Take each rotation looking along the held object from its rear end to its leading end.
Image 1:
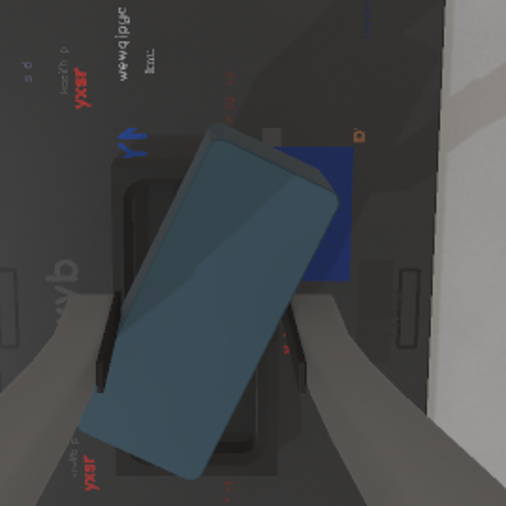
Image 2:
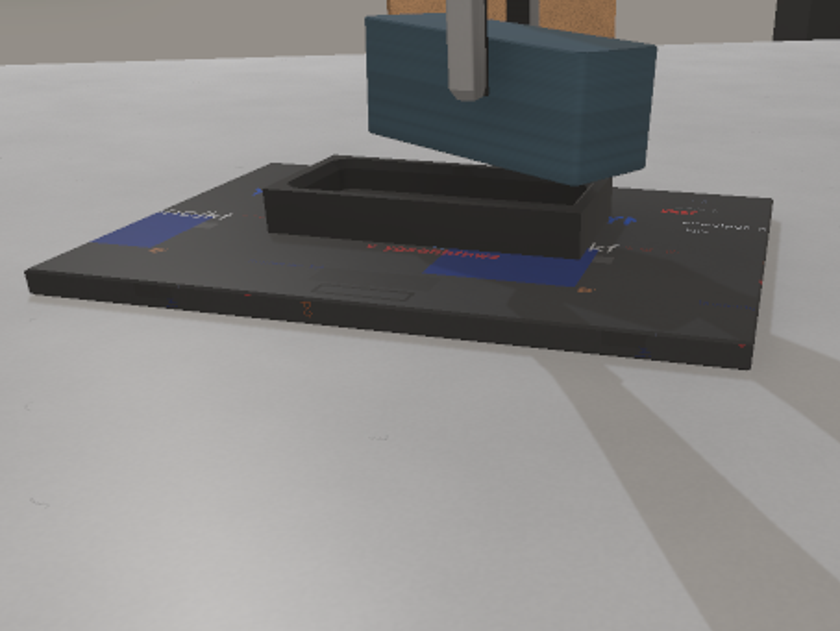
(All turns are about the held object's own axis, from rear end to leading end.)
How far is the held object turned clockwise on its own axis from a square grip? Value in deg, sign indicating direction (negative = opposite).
+25.7
